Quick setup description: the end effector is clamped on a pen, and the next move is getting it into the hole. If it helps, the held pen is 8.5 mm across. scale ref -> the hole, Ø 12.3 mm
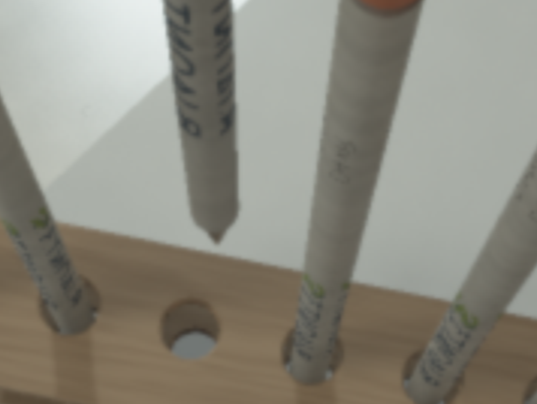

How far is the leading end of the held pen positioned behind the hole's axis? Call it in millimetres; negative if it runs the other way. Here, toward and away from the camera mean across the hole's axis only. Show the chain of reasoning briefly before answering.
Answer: Bottom at (217, 243), hole at (190, 329)
Gap along the axis ≈ 23.1 mm
Pushed straight in, it lands at (221, 301)
Its miss has a component of 23.7 px away from the viewer
Scale that way ≈ 4.69 px/mm
Offset = 23.7 / 4.69 = 5.1 mm
So: 5.1
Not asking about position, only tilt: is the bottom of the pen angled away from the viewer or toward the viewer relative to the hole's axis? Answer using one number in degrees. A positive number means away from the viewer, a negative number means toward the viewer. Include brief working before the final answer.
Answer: If it were straight, the pen would be seen about 28° from end-on
It's seen about 30° from end-on
Its rear end leans 30 - 28 = 2° away from the viewer, so its bottom points toward the viewer
So: -2
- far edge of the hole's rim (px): (187, 300)
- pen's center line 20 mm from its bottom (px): (211, 173)
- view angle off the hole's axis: 24°
